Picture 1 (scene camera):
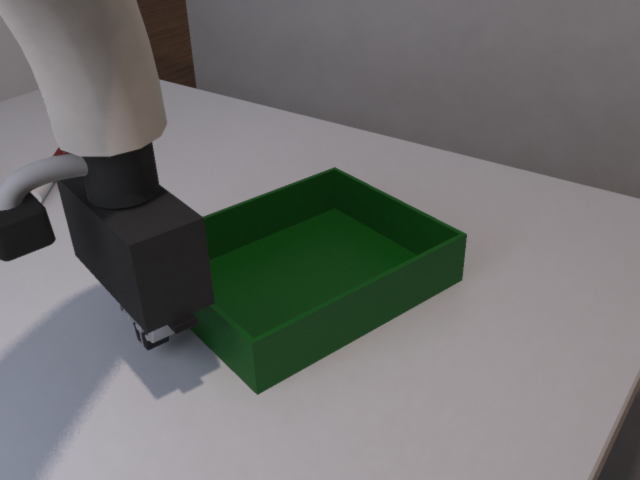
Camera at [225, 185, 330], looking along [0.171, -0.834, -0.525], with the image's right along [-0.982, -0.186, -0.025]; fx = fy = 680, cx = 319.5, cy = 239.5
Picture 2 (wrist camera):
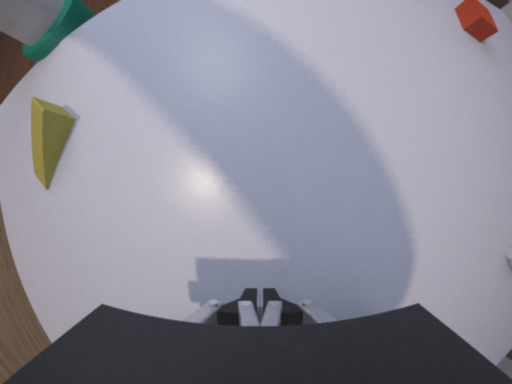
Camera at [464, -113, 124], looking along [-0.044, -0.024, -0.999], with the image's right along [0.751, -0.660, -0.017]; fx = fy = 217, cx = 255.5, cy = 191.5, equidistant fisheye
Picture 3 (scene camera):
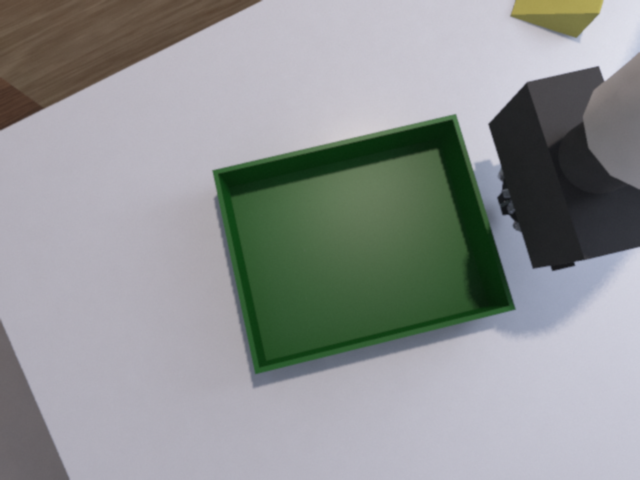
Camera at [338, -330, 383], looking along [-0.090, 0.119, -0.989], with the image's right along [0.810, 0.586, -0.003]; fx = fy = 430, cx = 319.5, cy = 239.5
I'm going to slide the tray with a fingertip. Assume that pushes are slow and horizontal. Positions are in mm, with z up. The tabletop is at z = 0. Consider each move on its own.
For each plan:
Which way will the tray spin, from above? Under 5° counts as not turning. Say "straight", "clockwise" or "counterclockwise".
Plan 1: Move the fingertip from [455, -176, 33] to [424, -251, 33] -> clockwise
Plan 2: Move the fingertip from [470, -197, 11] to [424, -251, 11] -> clockwise
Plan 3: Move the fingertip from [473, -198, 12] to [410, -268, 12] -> clockwise
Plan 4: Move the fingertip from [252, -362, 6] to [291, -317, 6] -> straight
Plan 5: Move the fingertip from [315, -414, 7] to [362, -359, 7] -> counterclockwise
